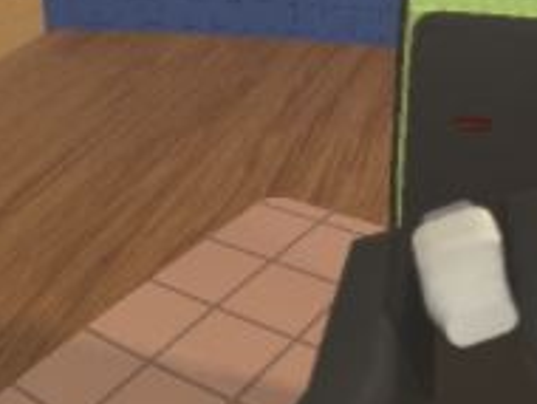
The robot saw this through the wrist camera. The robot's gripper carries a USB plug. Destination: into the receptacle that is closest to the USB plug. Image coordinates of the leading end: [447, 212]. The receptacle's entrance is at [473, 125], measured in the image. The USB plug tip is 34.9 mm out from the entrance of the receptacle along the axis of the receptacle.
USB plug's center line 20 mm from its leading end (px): [467, 276]
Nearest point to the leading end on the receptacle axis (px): [492, 209]
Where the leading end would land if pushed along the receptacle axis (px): [436, 127]

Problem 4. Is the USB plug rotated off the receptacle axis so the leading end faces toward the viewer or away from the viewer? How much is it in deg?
2.7 degrees away

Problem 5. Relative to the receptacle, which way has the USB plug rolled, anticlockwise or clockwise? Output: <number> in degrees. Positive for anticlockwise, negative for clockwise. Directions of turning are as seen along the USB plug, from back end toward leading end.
21.9

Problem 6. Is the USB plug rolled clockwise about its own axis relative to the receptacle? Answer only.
No

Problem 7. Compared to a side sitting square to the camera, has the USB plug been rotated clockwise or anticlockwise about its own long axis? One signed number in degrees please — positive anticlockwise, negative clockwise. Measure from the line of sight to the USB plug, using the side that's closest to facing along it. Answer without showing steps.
2.4
